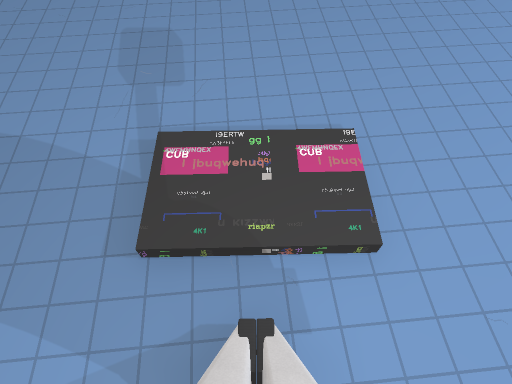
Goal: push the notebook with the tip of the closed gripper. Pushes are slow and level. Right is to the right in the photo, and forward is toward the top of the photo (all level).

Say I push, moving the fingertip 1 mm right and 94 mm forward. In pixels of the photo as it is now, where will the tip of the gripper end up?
[257, 169]

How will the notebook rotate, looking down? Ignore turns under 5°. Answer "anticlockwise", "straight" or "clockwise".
straight
